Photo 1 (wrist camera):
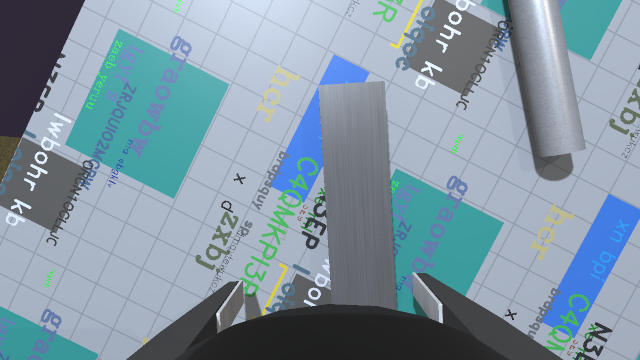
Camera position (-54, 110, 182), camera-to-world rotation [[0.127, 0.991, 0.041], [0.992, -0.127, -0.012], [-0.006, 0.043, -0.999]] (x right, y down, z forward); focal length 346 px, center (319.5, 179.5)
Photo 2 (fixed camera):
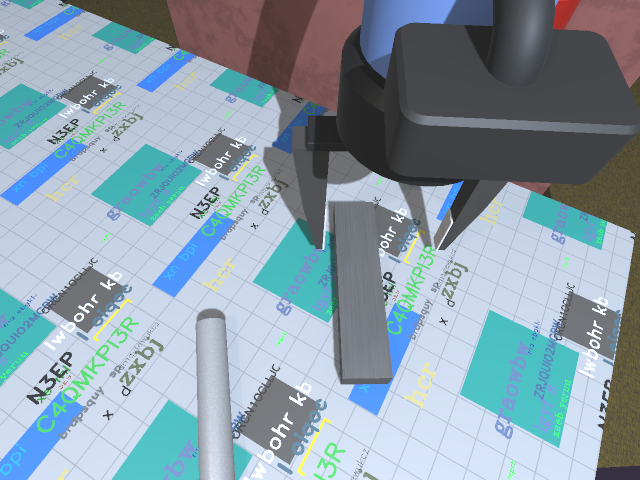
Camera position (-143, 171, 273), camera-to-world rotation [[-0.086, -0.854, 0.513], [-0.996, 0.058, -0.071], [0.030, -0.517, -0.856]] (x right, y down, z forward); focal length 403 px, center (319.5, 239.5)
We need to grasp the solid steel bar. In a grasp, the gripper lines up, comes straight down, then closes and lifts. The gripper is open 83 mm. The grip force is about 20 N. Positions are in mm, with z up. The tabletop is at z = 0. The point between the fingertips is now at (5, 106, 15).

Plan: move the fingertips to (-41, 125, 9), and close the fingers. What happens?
It's held firmly, and lifts cleanly.

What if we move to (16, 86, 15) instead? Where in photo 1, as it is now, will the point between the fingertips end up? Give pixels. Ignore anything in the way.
(291, 314)
